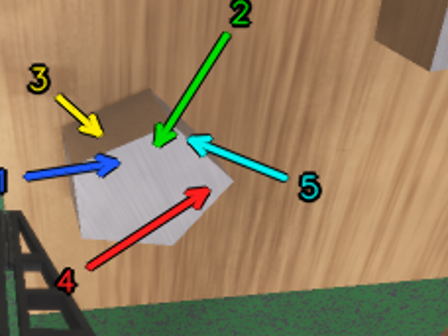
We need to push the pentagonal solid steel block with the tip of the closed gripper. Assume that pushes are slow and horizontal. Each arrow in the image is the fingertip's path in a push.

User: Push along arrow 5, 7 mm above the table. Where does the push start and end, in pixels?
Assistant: From (284, 178) to (191, 140)

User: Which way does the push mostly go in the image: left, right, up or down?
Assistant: left

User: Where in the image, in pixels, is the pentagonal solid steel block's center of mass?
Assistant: (136, 172)

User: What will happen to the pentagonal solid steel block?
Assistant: It slides, and turns counterclockwise by about 20° (seen from above).
